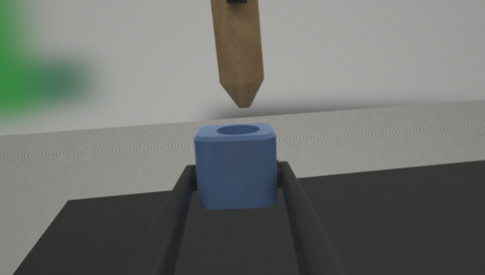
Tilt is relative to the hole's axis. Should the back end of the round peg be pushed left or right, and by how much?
Right, 3.1°

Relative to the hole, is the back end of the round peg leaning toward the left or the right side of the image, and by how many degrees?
Toward the left side, 3.1 degrees

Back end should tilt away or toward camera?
away

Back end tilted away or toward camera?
toward

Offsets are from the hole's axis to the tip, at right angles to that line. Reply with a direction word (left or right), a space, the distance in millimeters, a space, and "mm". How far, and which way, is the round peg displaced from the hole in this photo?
right 4 mm

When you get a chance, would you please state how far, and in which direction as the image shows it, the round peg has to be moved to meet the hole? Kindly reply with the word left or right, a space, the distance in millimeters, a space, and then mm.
left 4 mm

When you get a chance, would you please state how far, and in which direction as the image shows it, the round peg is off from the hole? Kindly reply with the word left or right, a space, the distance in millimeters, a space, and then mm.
right 4 mm
